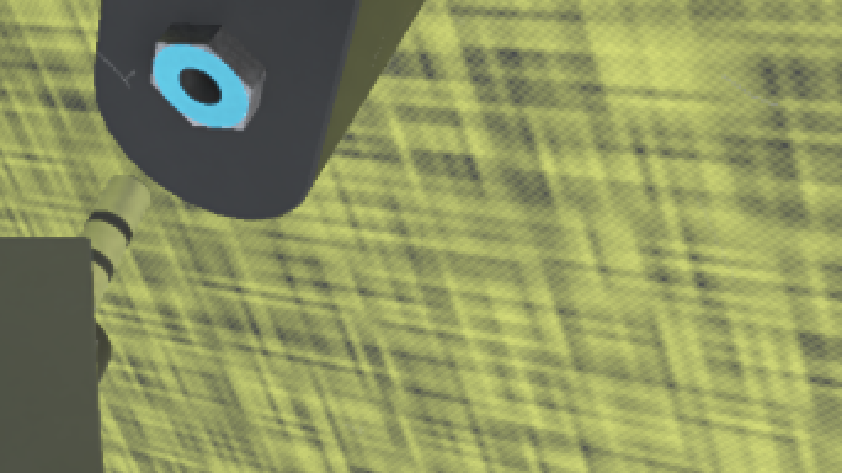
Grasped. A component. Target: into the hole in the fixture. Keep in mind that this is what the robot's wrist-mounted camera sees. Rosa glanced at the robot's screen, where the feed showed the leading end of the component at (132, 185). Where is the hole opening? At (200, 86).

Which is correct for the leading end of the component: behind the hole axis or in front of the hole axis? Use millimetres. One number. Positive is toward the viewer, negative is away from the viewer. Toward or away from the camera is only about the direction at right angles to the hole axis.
-0.1
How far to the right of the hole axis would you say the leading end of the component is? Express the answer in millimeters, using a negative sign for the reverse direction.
0.2
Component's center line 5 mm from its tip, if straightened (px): (99, 231)
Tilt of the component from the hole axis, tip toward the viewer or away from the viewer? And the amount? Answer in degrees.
2° away
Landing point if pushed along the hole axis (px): (201, 88)
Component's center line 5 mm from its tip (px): (106, 234)
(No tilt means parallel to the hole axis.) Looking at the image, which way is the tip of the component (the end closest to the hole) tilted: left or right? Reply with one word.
left
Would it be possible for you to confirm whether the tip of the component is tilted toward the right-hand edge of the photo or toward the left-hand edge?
It is tilted toward the left-hand edge.
